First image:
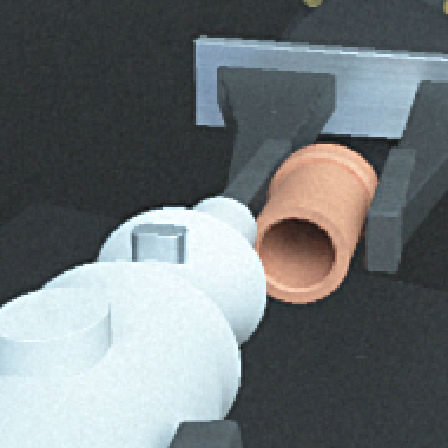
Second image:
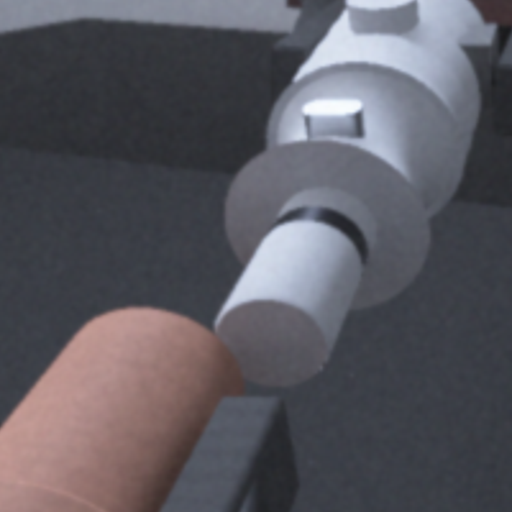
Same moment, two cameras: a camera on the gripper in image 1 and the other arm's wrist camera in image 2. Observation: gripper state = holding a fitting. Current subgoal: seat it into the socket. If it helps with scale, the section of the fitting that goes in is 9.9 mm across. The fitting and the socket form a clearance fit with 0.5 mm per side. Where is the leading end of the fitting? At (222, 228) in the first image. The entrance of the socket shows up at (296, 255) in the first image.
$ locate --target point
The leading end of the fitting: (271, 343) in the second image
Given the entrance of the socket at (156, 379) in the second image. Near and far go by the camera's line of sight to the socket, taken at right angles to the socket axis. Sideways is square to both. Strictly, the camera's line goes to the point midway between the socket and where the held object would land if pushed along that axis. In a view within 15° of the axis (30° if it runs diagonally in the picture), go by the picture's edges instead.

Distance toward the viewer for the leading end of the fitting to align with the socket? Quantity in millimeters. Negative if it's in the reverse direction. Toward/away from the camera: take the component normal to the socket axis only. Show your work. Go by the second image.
The second image: tip at (271, 343), socket at (156, 379)
The first image: tip at (222, 228), socket at (296, 255)
Let g be the gap along the axis, d the offset away from the second image's camera, and s the offset to the right in the second image
s ≈ 6.8 mm
In the second image it looks 6.2 mm out along the axis: 0.74 g - 0.67 d + 0.03 s = 6.2
In the first image it looks 0.8 mm out along the axis: 0.48 g + 0.5 d + 0.72 s = 0.8
Solving: g = 0.4 mm, d = -8.5 mm
Final answer: -8.5
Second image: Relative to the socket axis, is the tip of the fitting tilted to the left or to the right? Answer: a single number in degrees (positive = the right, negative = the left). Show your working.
Tip at (271, 343)
50 mm back along its center line: (395, 91)
If it were straight, that would be at (400, 92)
The difference has a component of 4.9 px to the left
At about 7.56 px/mm, that's 4.9 / 7.56 = 0.6 mm
Its rear end leans asin(0.6 / 50) = 1° that way, so its tip points to the right
Final answer: 1
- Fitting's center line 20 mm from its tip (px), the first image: (173, 297)
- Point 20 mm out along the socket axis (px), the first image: (259, 329)
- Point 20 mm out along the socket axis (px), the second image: (243, 245)
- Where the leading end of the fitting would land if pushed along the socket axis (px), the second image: (270, 345)
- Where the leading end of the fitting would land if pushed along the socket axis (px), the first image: (223, 227)
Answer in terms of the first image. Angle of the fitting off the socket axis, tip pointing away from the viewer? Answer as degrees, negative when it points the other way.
0
